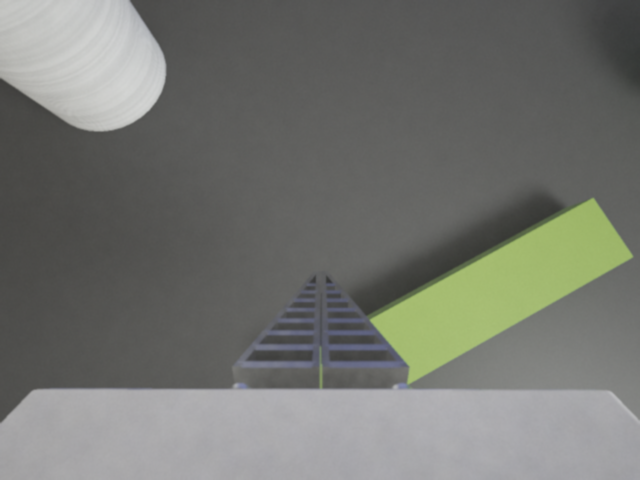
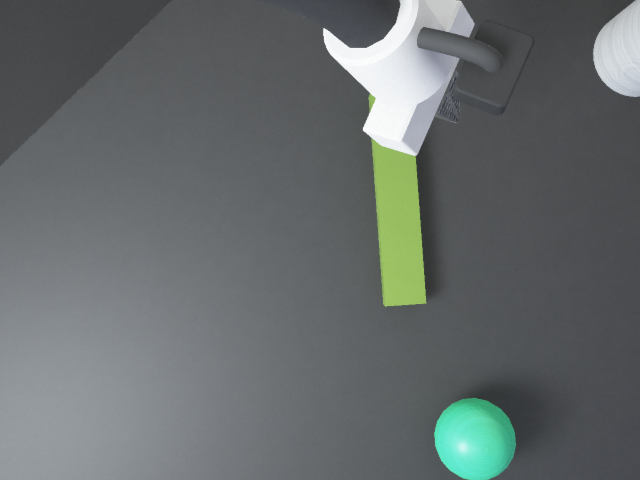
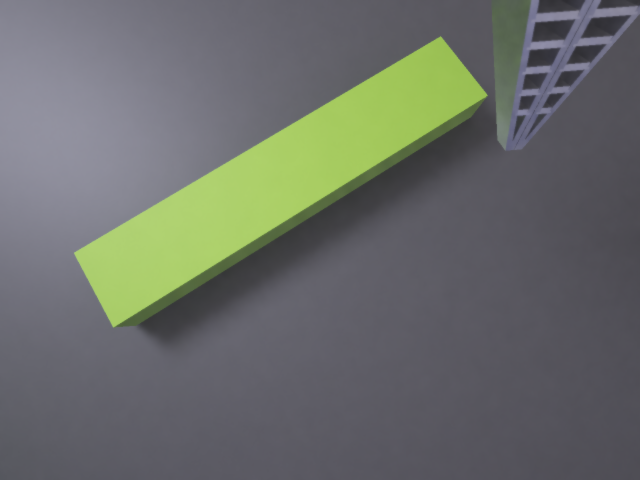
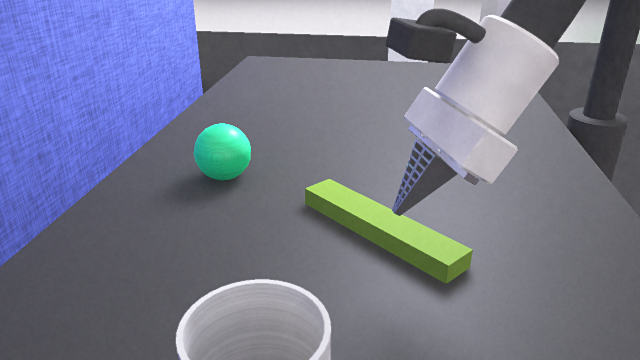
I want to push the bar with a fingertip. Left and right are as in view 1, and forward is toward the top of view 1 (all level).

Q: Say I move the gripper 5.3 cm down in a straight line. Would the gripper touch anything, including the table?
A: No
